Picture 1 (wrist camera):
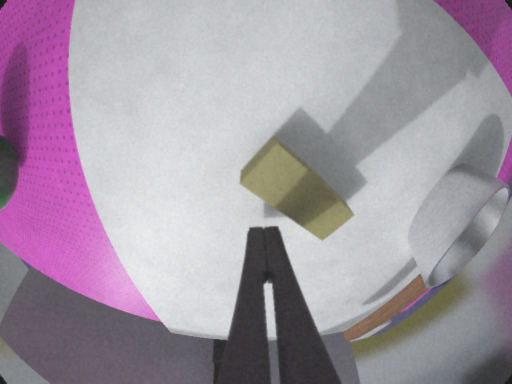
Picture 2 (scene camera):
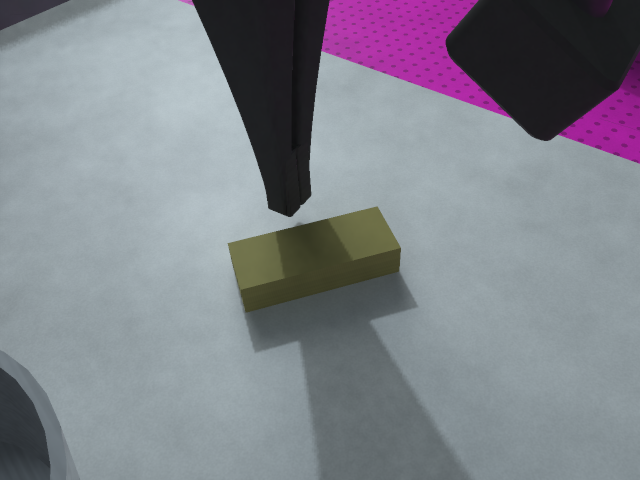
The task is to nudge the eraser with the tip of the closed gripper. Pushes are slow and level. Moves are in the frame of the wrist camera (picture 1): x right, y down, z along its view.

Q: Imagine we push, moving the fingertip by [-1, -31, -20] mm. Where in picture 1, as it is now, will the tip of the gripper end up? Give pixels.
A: [263, 175]

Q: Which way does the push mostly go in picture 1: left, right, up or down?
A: up

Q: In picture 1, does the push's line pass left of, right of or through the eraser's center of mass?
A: Left of it

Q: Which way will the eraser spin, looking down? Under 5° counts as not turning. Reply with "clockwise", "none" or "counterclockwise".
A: clockwise
